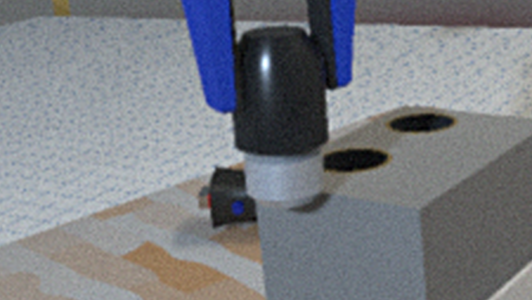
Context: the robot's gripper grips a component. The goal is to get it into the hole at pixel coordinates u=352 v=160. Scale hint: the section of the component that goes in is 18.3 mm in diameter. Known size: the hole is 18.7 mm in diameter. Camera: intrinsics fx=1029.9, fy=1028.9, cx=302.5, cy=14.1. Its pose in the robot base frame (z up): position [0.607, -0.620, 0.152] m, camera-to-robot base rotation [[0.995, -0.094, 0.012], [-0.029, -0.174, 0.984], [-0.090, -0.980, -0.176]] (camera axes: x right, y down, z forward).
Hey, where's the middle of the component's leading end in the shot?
(286, 198)
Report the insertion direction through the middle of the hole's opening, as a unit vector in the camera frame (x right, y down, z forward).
[0.09, 0.98, 0.18]
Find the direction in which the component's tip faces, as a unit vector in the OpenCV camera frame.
[0.07, 0.98, 0.16]
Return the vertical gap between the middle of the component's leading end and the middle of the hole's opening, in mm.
0.3
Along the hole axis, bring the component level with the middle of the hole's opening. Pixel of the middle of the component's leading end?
(286, 200)
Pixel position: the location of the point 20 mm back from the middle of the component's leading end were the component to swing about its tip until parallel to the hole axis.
(278, 117)
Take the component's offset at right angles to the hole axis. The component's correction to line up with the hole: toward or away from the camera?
Away
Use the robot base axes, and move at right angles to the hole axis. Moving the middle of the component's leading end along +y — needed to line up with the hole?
Yes
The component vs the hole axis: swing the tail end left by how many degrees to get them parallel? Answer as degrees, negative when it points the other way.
+1.0
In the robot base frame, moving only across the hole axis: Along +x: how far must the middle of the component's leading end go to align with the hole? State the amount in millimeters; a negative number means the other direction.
+17.5
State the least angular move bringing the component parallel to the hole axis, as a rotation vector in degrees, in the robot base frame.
[1, -1, 0]
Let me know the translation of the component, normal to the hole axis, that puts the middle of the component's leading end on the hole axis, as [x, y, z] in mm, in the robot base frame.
[17.5, 24.7, 0.0]
